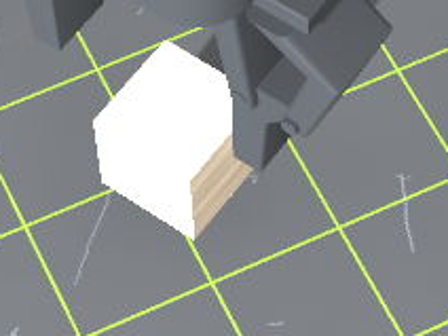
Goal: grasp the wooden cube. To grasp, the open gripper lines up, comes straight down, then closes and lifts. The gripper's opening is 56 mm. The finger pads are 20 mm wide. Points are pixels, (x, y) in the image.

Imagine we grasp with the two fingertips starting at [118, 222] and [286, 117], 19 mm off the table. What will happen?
It's held firmly, and lifts cleanly.
